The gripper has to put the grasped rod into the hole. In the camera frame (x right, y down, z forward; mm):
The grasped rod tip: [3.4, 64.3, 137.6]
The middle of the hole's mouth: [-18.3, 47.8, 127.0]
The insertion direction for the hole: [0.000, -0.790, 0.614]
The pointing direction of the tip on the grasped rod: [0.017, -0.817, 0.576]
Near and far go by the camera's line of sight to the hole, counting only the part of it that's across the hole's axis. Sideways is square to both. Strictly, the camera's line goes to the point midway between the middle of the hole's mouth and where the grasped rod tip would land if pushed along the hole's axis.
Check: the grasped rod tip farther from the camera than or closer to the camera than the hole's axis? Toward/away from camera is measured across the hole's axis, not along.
farther
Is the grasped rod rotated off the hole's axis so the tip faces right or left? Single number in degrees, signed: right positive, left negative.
1
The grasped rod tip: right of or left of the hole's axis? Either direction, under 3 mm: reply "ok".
right
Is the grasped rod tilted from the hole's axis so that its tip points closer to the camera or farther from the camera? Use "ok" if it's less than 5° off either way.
ok
